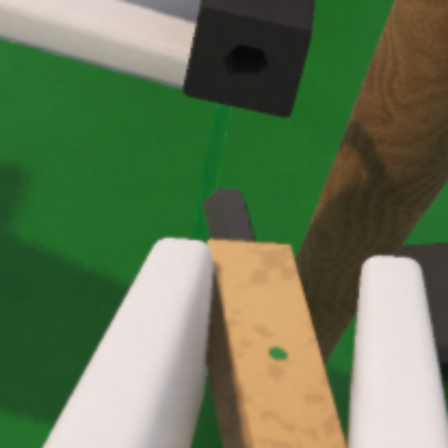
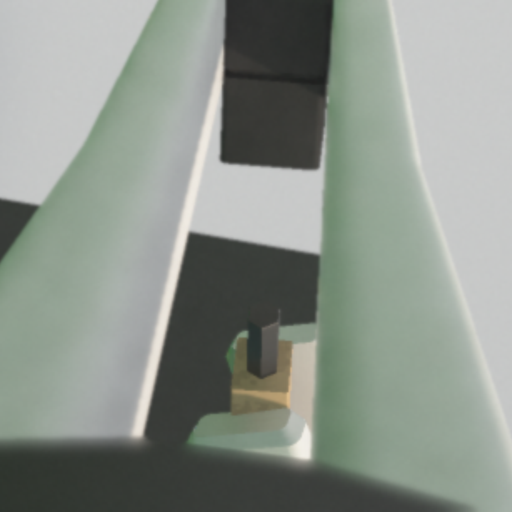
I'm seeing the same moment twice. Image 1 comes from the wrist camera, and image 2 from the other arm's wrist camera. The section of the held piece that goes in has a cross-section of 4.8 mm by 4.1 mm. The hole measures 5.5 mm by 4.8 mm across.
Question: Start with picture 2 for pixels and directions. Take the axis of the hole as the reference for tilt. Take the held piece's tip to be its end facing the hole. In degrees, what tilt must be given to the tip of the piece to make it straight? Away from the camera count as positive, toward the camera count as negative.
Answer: +14°

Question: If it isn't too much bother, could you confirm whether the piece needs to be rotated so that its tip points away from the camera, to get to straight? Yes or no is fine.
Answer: Yes

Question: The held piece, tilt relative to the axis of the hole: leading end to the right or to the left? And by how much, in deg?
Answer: Left, 1°
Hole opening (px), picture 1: (246, 63)
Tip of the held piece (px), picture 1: (224, 203)
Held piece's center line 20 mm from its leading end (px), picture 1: (256, 333)
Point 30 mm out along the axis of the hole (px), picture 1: (222, 217)
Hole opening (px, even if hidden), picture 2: (274, 138)
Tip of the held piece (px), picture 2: (263, 314)
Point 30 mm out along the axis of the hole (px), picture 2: (264, 330)
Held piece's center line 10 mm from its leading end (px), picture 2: (262, 360)
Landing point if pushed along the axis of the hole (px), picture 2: (272, 138)
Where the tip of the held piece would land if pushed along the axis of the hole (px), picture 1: (246, 65)
